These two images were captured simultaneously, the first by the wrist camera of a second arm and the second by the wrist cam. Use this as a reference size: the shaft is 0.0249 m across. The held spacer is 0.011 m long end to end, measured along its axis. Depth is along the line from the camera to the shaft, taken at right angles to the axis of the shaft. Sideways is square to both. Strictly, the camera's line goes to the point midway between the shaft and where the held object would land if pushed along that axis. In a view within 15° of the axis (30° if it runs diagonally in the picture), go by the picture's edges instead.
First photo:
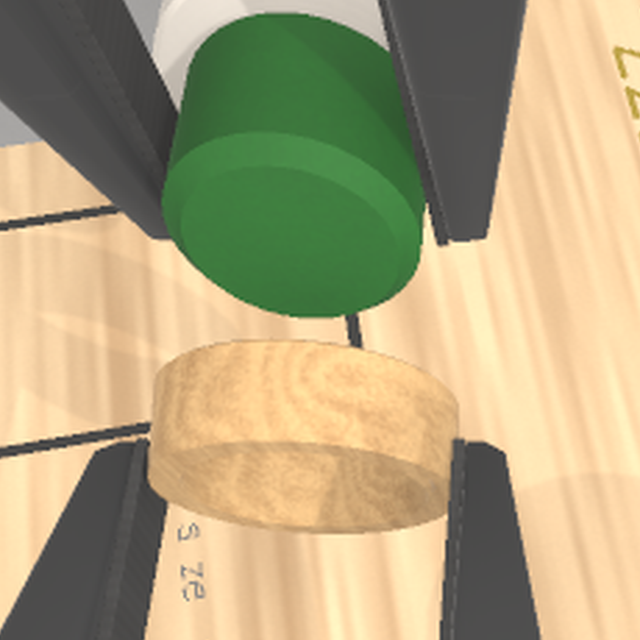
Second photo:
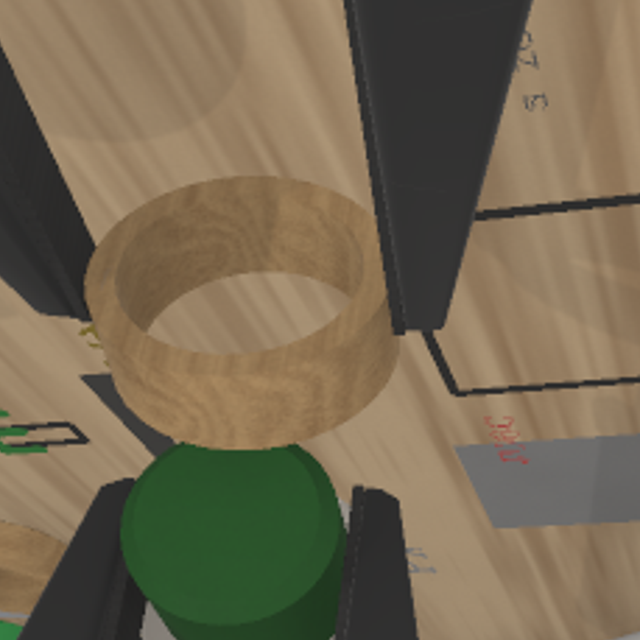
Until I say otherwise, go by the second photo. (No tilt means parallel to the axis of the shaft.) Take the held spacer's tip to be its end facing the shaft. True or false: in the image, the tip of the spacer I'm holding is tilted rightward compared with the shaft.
False

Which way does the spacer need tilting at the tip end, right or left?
Right

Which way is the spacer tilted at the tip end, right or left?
Left

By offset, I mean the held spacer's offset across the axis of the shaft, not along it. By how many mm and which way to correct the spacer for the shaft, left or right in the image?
10 mm left

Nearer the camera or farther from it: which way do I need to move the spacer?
Nearer the camera.

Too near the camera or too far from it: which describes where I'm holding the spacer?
Too far from it.

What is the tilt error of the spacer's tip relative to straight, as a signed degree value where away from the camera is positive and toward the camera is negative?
-13°

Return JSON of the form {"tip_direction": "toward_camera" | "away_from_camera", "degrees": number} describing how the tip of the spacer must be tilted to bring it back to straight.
{"tip_direction": "away_from_camera", "degrees": 13}

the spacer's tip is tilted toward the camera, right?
yes
